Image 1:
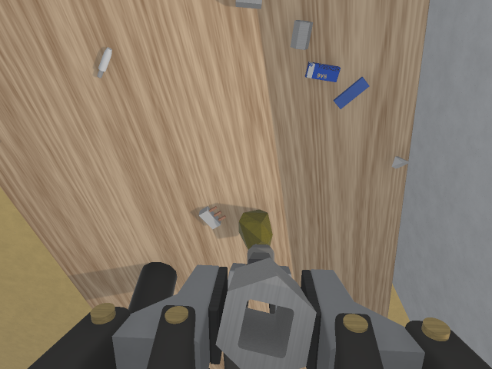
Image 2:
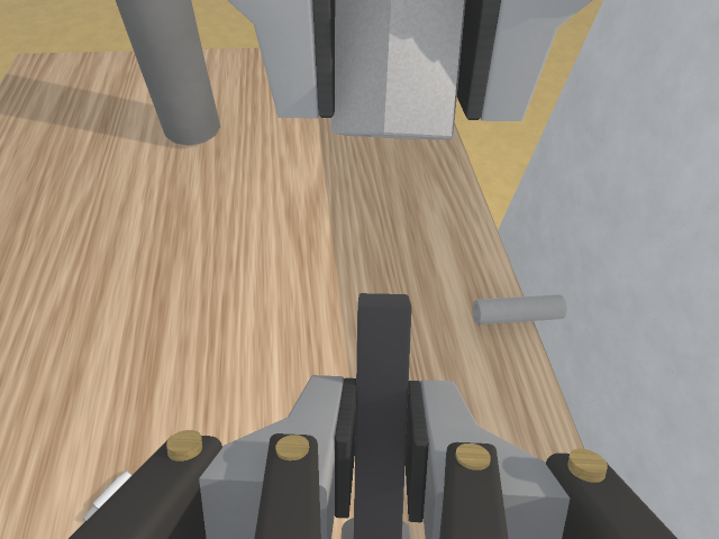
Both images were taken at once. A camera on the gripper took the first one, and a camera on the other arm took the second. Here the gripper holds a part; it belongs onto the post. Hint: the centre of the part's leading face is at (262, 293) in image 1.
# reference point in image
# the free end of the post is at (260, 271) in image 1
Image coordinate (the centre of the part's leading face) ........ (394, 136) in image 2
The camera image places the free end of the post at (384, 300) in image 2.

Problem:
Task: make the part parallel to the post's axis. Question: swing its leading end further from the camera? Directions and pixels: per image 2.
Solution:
no
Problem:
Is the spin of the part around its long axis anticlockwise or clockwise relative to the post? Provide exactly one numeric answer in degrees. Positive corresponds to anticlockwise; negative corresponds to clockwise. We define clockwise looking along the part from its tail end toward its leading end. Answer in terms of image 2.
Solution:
-11
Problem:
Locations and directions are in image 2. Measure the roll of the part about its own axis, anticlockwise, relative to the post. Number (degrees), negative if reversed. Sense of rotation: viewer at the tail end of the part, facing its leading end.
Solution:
-11
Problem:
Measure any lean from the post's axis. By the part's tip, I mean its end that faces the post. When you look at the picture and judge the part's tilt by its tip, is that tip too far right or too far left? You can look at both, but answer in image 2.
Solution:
The tip is too far left.
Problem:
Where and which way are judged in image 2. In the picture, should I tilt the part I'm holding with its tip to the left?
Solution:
No
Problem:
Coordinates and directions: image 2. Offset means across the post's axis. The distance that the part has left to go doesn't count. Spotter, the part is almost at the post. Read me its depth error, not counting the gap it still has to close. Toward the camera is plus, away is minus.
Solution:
+3.1 mm
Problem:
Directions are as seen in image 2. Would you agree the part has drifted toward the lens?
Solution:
Yes
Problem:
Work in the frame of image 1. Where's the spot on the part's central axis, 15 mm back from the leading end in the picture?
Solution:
(263, 308)
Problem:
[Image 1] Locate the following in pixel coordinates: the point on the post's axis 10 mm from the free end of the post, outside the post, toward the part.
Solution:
(260, 274)
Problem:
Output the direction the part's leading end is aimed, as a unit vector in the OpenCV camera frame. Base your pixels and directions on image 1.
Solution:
[0.03, 0.10, 0.99]
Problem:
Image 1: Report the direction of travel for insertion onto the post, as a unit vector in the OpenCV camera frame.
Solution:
[0.05, 0.17, 0.98]
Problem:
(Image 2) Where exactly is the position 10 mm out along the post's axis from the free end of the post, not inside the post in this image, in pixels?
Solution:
(385, 246)
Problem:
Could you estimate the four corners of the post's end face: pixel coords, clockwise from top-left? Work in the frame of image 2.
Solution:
(359, 293), (407, 294), (412, 307), (357, 306)
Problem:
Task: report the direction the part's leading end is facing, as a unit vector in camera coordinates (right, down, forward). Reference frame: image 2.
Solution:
[-0.04, 0.96, 0.26]
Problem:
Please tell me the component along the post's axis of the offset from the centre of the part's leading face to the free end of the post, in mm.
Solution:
28.7
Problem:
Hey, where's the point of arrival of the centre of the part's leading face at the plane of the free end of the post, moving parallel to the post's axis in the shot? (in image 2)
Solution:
(389, 304)
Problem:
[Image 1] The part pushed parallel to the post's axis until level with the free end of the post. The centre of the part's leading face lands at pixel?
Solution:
(262, 280)
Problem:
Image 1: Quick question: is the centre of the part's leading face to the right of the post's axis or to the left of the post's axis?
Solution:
right
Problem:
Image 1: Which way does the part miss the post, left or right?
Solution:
right
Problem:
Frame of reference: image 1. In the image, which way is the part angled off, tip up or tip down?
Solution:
Tip up
